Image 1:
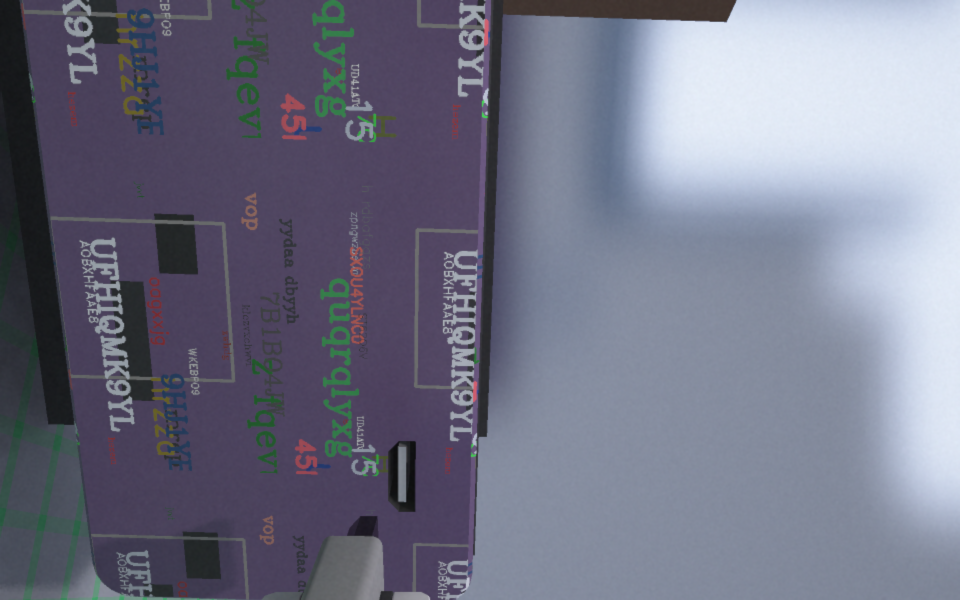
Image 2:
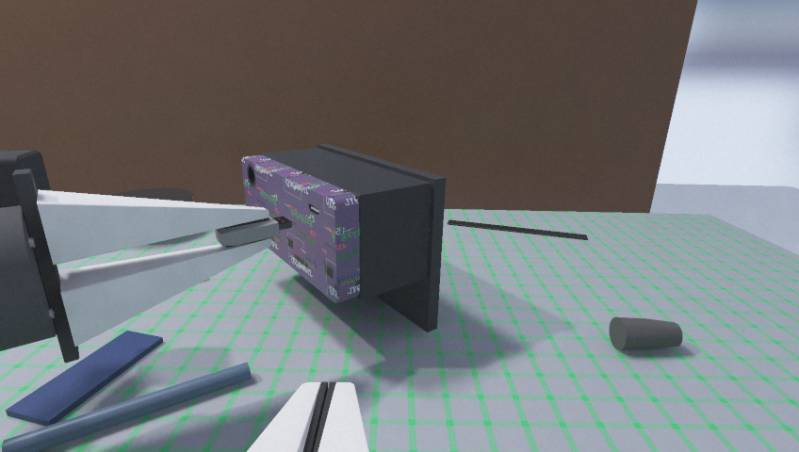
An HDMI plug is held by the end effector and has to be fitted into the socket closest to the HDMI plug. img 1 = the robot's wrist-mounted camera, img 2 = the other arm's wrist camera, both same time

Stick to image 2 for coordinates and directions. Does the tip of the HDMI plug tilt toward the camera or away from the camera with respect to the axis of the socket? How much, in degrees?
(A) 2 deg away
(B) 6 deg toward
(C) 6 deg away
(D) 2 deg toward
D
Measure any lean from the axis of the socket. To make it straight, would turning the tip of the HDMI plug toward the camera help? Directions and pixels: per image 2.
No
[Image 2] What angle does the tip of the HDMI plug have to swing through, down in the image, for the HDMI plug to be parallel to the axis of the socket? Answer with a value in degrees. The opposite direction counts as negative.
1
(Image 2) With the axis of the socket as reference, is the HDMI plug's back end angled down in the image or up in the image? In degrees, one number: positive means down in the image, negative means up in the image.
1
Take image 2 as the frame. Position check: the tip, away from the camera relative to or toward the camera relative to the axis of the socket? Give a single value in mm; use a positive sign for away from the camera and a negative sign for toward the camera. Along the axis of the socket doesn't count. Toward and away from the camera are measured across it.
-1.3
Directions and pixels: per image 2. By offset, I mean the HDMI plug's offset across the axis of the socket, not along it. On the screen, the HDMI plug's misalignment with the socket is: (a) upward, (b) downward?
(b) downward
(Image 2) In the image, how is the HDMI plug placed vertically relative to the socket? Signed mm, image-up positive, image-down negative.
-4.7 mm
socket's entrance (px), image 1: (401, 476)
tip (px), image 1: (365, 554)
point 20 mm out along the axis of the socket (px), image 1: (389, 543)
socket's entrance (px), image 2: (313, 209)
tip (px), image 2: (288, 222)
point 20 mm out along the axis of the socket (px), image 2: (284, 215)
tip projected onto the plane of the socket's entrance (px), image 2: (316, 216)
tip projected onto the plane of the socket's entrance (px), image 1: (379, 489)
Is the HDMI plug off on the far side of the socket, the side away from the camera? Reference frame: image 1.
Yes
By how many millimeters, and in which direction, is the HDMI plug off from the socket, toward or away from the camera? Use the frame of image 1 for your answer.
3.4 mm away from the camera
